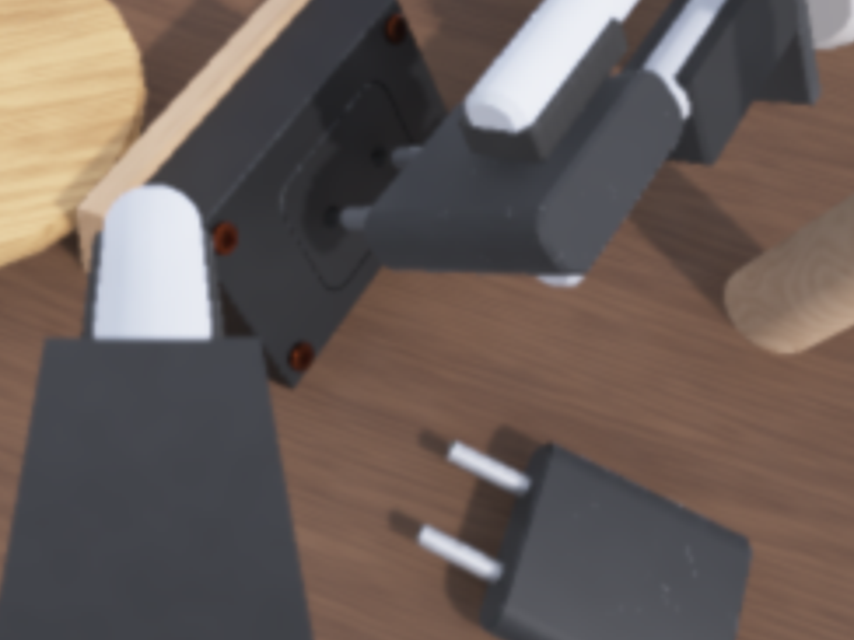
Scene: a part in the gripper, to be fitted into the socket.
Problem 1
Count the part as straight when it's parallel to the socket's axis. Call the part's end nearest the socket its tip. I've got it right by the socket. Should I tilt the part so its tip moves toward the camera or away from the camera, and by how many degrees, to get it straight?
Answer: Tip toward the camera, 14°
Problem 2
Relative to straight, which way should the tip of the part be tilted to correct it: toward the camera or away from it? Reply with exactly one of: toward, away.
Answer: toward
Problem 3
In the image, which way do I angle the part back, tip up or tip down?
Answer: Tip up
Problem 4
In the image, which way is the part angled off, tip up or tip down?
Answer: Tip down
